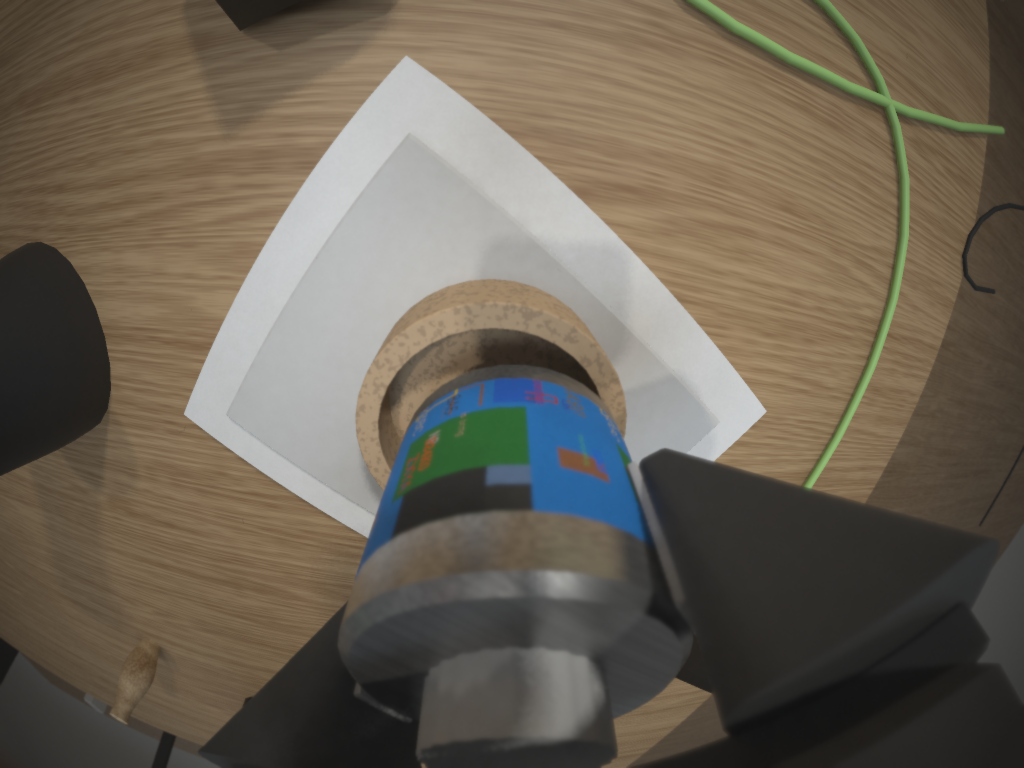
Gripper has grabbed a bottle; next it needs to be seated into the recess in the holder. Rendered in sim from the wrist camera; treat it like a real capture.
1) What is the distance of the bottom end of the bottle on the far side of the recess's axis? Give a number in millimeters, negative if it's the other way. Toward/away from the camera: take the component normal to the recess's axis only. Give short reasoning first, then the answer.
Leading end at (512, 462), recess at (492, 438)
Gap along the axis ≈ 1.6 mm
Pushed straight in, it lands at (512, 458)
Its miss has a component of 22.0 px farther from the camera
Scale that way ≈ 3.49 px/mm
Offset = 22.0 / 3.49 = 6.3 mm
=> 6.3

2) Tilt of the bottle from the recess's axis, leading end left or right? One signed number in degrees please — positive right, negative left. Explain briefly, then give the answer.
Leading end at (512, 462)
50 mm back along its center line: (515, 652)
If it were straight, that would be at (535, 650)
The difference has a component of 19.8 px left
At about 6.59 px/mm, that's 19.8 / 6.59 = 3.0 mm
Its tail end leans asin(3.0 / 50) = 3° that way, so its leading end points right
=> 3

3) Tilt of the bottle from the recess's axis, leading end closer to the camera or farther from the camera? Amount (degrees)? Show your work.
Leading end at (512, 462)
50 mm back along its center line: (515, 652)
If it were straight, that would be at (535, 650)
The difference has a component of 0.2 px farther from the camera
At about 3.02 px/mm, that's 0.2 / 3.02 = 0.1 mm
Its tail end leans asin(0.1 / 50) = 0° that way
=> 0°

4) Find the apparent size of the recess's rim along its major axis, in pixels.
227

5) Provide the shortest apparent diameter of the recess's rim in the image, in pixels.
192

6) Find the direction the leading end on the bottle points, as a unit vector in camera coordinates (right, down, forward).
[-0.01, -0.46, 0.89]

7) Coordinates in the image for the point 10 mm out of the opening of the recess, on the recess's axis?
(493, 463)
